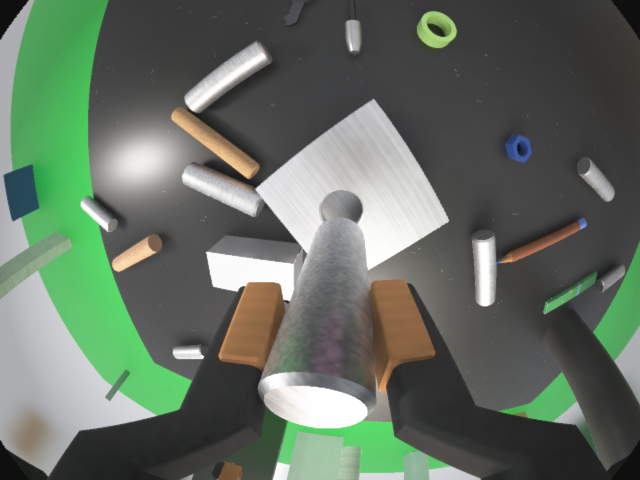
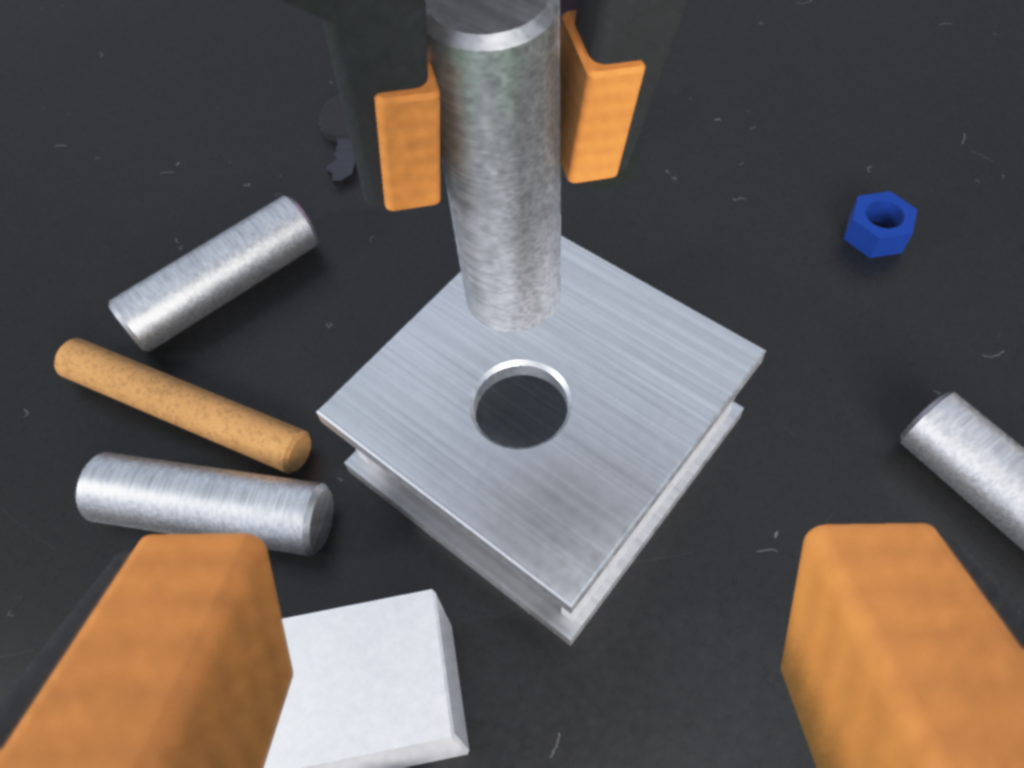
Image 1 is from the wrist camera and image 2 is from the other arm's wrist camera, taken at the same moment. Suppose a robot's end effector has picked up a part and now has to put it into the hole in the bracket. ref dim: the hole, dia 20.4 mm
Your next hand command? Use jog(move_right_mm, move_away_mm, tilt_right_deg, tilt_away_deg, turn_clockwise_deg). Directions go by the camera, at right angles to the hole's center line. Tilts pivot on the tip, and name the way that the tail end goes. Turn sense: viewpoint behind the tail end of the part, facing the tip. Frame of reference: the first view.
jog(-0.7, 1.1, 0, 0, 0)
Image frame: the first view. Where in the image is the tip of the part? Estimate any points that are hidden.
(339,240)
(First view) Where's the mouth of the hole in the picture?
(341,211)
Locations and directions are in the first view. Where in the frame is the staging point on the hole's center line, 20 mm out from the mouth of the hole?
(339,225)
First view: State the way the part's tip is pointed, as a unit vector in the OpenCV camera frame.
[0.13, -0.41, 0.91]
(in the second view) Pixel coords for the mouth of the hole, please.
(520,403)
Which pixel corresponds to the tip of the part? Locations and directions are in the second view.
(513,297)
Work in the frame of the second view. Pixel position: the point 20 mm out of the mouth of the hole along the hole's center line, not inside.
(515,352)
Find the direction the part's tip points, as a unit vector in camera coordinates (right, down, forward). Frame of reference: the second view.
[0.05, 0.51, 0.86]
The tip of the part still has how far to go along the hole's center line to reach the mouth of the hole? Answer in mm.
36.0 mm
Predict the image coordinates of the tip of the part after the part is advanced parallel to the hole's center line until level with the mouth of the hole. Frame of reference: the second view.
(522,398)
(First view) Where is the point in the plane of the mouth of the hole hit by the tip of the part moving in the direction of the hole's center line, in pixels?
(343,209)
